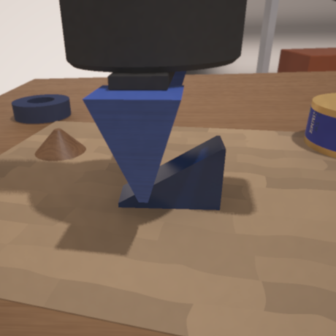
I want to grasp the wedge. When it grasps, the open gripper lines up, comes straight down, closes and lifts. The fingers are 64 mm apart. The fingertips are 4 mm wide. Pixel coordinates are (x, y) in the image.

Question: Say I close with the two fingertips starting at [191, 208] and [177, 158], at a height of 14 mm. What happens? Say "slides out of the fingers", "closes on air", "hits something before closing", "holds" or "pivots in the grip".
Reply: holds
